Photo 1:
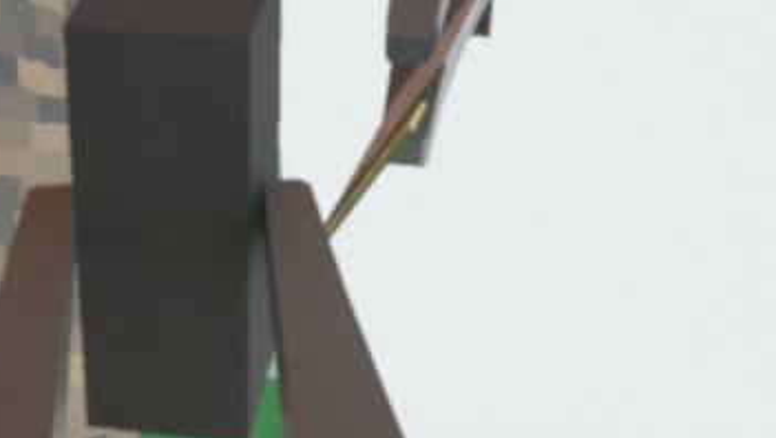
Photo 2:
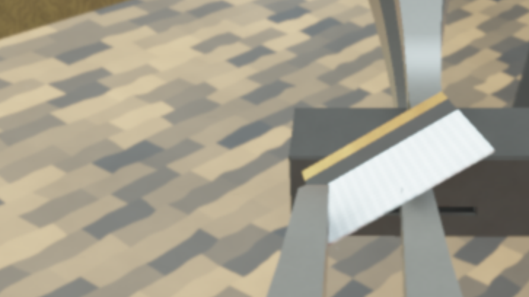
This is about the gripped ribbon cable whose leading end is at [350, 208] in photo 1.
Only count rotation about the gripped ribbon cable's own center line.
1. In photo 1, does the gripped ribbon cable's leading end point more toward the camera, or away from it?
toward
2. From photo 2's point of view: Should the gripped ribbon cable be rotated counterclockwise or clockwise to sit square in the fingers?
clockwise
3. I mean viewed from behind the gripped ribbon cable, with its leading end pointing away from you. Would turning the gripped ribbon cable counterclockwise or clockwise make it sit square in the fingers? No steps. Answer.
clockwise
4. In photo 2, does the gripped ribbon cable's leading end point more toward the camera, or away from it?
away
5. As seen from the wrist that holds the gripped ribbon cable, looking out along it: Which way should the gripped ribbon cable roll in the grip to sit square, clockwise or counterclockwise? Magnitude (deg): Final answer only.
clockwise, 29 deg
